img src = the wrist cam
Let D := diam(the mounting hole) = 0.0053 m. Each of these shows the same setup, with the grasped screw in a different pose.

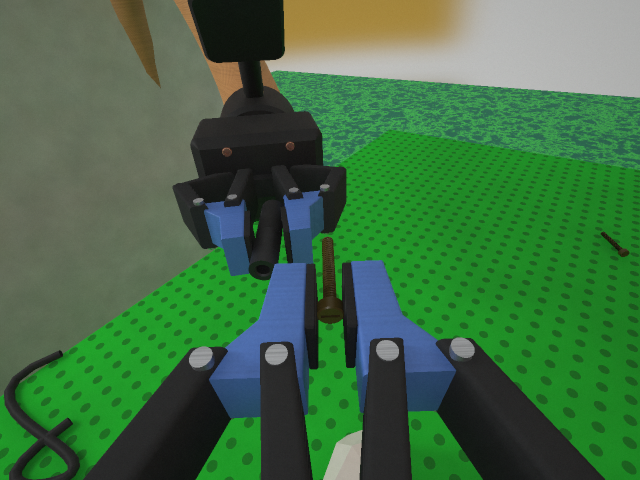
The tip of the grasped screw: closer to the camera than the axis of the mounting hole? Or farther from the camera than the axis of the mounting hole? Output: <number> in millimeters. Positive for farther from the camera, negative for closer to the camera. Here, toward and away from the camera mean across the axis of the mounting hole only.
-23
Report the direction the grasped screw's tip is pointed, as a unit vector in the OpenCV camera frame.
[-0.03, -0.64, 0.77]

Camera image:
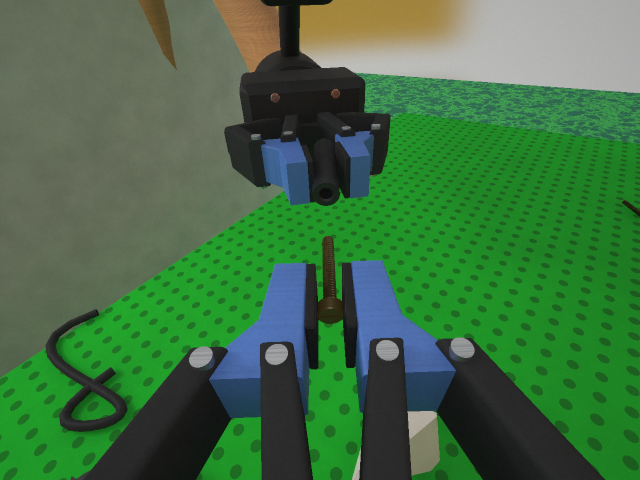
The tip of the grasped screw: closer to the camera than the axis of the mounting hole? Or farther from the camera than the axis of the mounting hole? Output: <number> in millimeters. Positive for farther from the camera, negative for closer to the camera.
0
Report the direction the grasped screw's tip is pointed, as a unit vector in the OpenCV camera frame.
[-0.03, -0.66, 0.76]

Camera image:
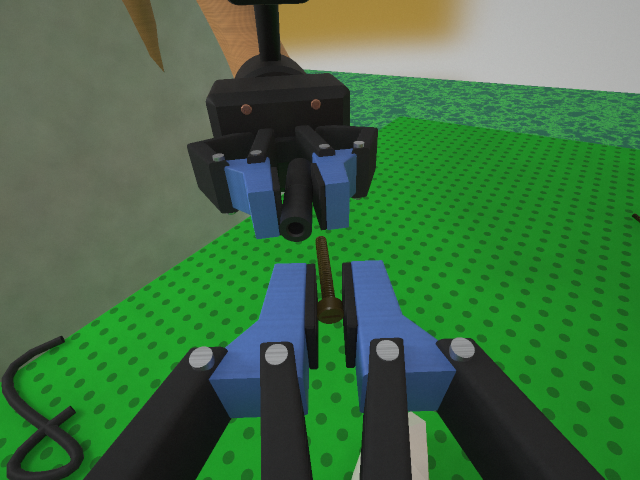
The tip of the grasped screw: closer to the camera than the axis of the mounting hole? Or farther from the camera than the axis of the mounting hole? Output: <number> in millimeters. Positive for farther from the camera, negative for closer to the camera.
2
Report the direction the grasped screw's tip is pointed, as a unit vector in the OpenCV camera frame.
[-0.11, -0.65, 0.75]

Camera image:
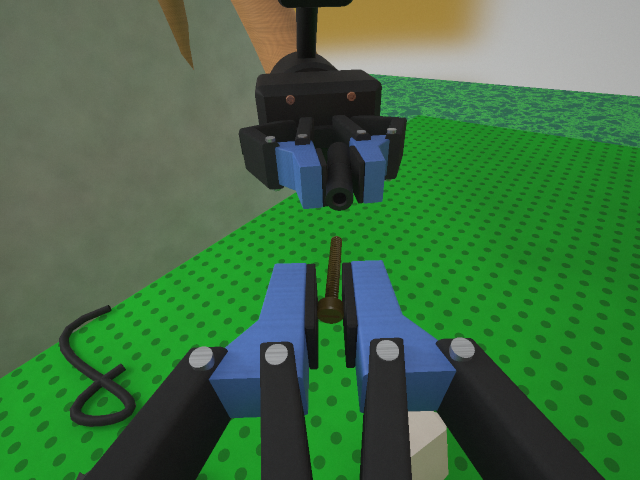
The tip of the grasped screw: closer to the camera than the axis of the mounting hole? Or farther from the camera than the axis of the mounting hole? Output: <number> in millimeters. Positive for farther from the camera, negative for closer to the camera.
0
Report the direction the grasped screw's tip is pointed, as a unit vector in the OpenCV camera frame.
[0.07, -0.65, 0.76]

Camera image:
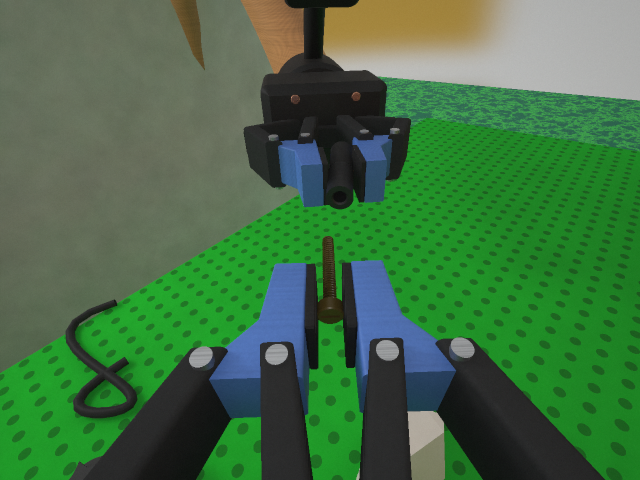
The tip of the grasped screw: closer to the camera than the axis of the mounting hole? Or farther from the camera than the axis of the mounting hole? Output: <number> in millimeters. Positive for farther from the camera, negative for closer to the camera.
0
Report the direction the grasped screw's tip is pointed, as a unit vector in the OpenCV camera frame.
[-0.03, -0.66, 0.76]

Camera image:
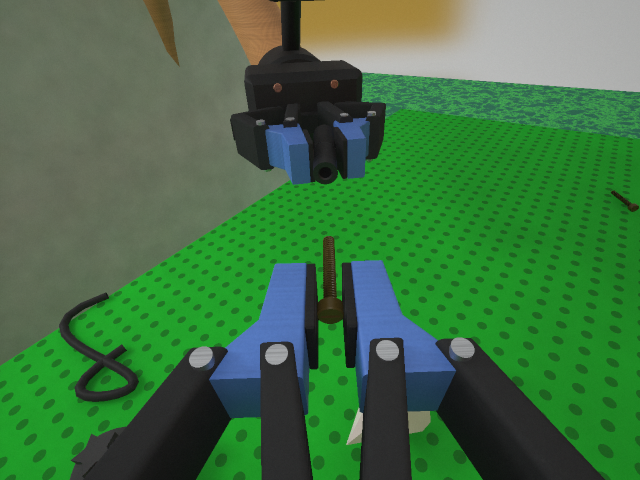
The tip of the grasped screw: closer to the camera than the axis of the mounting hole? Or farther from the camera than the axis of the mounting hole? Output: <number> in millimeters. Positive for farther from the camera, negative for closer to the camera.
0
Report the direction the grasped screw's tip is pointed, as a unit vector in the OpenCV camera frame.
[-0.02, -0.66, 0.75]
